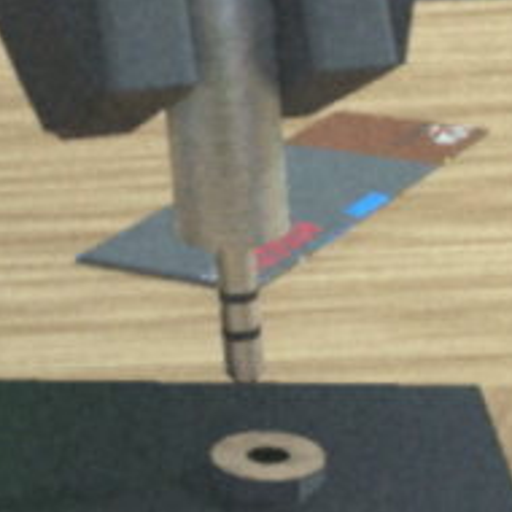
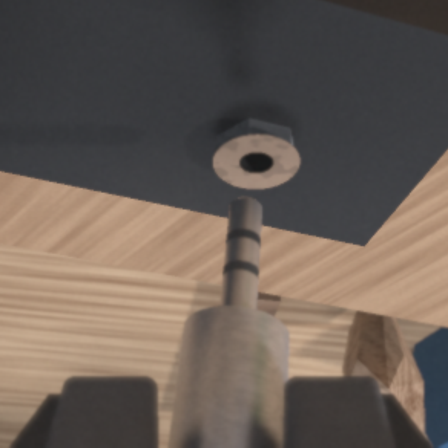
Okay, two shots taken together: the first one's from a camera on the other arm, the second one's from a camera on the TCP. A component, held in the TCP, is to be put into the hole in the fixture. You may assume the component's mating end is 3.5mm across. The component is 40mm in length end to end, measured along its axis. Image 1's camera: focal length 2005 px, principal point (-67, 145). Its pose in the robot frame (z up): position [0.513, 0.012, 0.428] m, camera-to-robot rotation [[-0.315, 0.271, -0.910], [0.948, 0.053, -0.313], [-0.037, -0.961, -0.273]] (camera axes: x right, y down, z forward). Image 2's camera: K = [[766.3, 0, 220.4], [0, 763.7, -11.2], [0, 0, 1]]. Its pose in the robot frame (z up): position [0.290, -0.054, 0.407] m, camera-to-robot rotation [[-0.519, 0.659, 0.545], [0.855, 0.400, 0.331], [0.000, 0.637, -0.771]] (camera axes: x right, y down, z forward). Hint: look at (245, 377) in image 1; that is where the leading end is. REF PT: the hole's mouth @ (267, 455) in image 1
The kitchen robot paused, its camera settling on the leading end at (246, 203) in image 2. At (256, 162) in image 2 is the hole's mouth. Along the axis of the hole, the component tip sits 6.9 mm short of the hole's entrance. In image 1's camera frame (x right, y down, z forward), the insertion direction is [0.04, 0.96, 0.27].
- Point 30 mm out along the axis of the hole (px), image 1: (271, 131)
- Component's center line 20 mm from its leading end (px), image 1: (227, 164)
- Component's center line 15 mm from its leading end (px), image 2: (235, 343)
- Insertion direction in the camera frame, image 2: [0.00, -0.64, 0.77]
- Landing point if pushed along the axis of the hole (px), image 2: (244, 151)
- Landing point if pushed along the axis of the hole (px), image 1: (245, 448)
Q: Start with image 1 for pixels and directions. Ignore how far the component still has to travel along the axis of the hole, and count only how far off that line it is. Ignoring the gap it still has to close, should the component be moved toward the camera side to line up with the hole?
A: Yes
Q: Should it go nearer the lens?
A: Yes
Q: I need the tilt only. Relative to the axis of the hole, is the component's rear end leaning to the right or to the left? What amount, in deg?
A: 5° left
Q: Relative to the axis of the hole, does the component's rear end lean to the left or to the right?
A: Left
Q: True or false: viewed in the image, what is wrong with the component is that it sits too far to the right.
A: False
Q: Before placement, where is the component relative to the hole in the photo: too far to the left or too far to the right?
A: It's too far to the left.
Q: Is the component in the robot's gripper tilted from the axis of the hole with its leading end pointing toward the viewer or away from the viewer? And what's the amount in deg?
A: 2° away
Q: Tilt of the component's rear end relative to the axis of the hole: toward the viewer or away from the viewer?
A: Toward
